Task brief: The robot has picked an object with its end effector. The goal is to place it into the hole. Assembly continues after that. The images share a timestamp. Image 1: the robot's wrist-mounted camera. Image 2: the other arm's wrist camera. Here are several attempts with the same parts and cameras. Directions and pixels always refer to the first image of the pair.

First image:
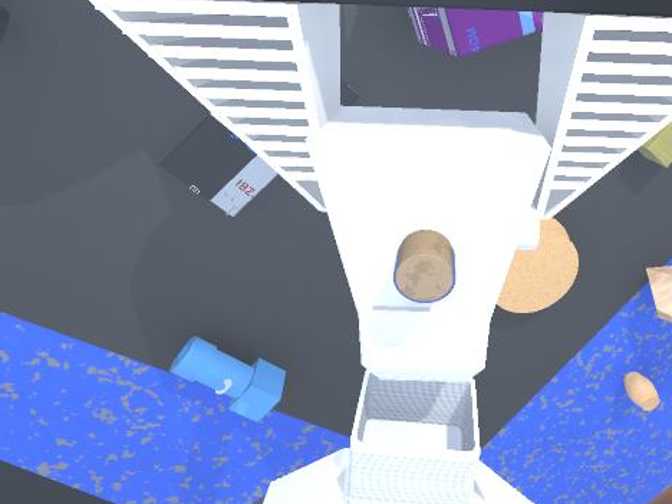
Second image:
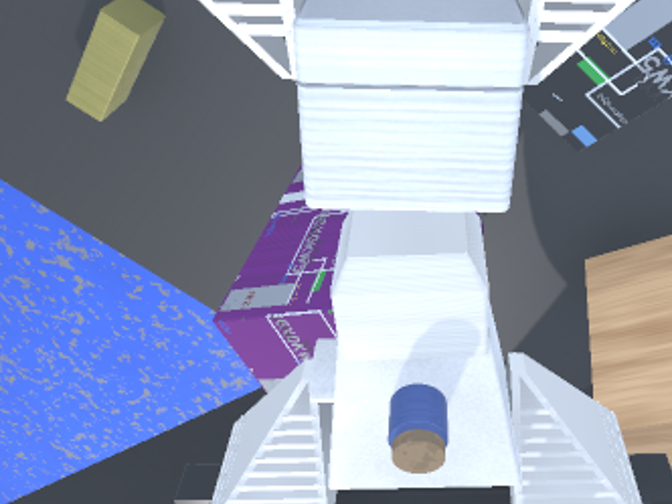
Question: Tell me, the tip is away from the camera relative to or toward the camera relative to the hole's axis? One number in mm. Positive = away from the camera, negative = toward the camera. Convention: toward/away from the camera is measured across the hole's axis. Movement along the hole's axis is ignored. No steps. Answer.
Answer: 2.9

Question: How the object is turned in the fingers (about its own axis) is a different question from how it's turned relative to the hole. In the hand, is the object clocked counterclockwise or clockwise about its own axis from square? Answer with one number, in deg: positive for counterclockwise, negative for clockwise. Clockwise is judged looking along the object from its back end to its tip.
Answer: 0

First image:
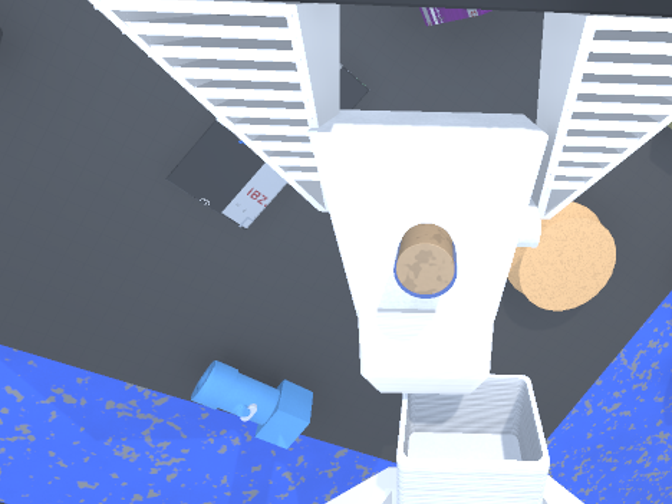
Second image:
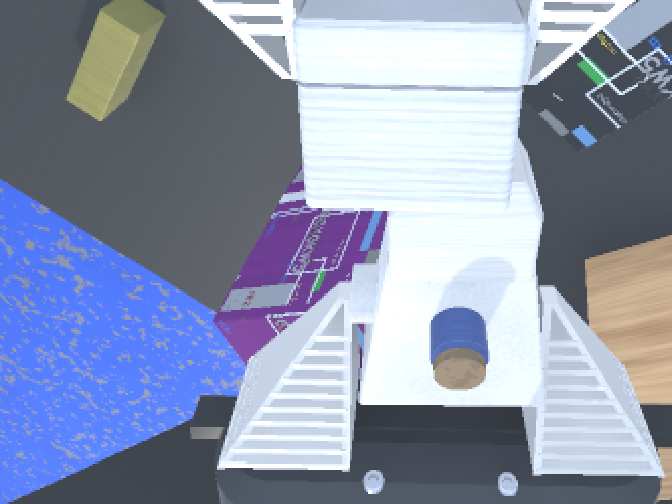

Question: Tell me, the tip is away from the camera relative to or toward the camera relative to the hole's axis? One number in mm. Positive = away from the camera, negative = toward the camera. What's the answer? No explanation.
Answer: 8.8

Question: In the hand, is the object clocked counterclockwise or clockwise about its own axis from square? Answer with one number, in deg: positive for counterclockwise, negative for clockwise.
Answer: 0

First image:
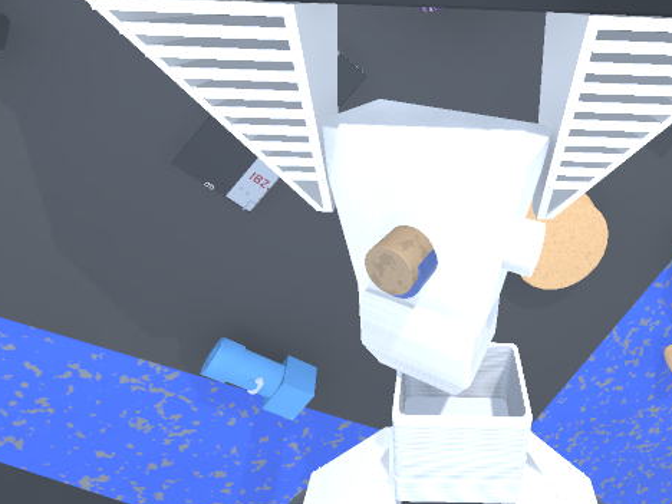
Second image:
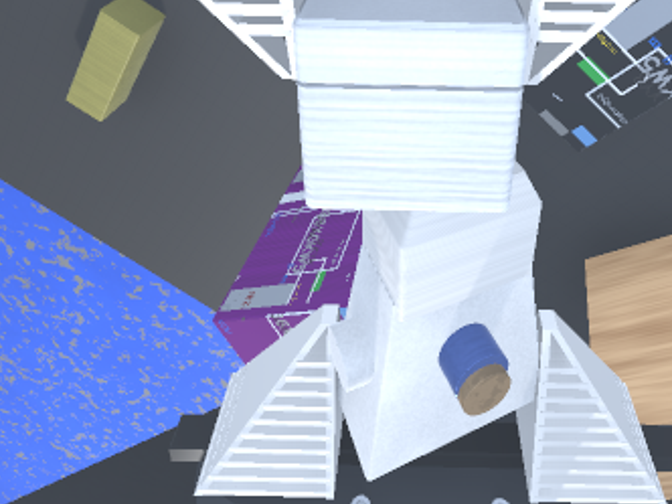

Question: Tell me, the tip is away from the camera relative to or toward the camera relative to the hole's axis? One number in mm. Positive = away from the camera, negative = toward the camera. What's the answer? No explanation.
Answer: 4.2

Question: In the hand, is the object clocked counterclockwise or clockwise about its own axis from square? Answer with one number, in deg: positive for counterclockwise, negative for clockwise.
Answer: -25

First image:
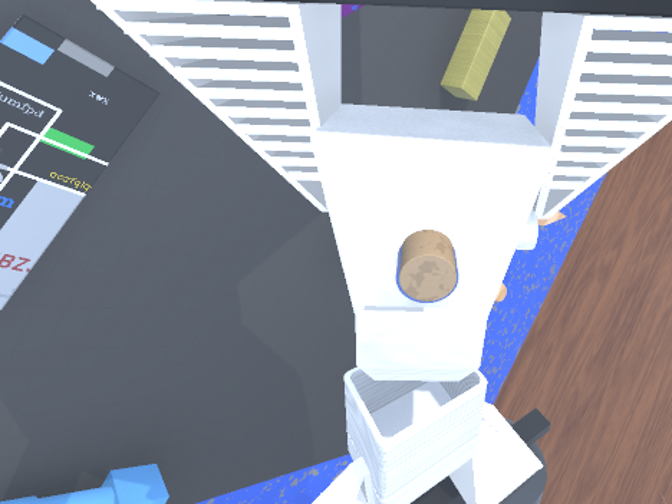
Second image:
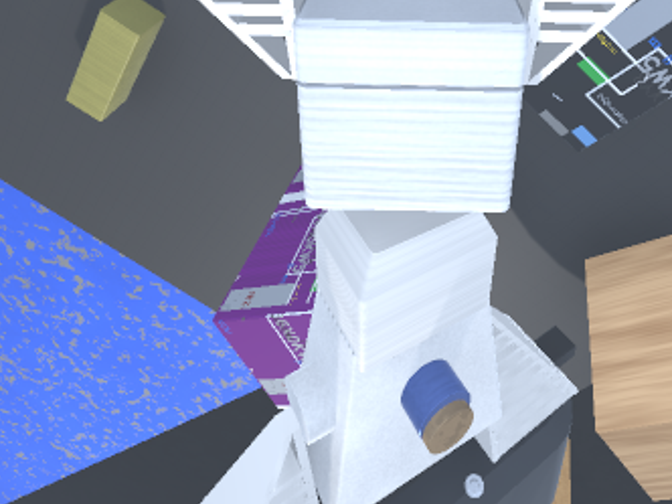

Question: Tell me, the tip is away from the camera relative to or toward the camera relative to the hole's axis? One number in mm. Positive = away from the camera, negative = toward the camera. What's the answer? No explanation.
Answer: -0.1

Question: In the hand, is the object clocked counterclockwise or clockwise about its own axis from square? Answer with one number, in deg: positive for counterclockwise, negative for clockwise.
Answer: 3

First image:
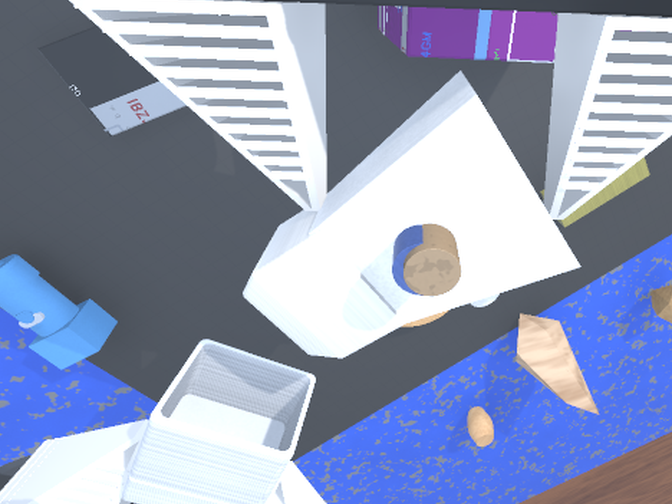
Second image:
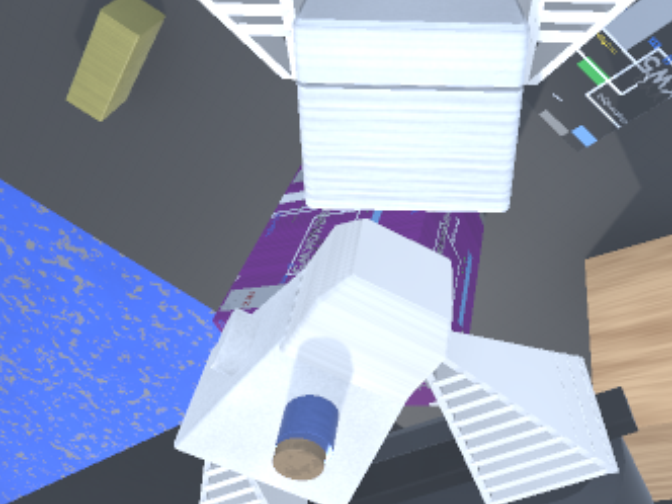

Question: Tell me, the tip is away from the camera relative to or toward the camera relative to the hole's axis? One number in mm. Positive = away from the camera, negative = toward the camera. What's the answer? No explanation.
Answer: 4.0

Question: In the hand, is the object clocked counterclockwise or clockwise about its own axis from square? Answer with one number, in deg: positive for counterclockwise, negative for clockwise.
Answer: 7
